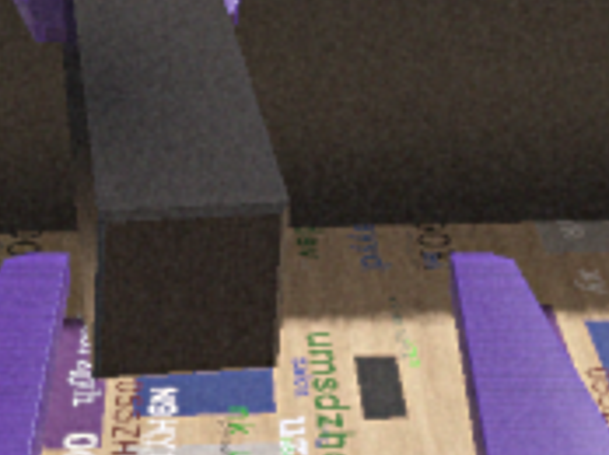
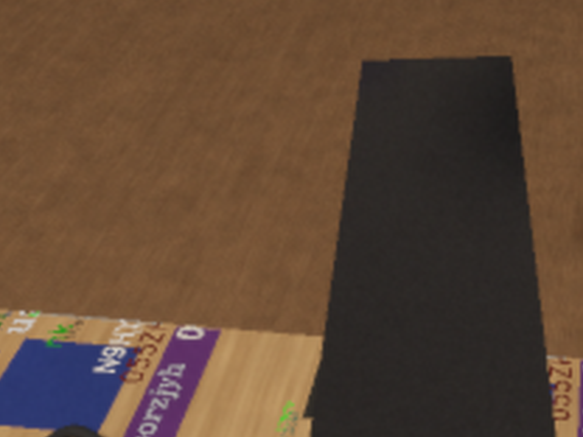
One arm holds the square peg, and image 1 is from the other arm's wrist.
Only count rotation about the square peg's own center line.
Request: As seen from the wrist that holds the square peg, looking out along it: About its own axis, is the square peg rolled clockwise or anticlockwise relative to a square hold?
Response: Anticlockwise
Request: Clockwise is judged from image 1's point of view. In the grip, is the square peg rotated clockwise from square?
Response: Yes
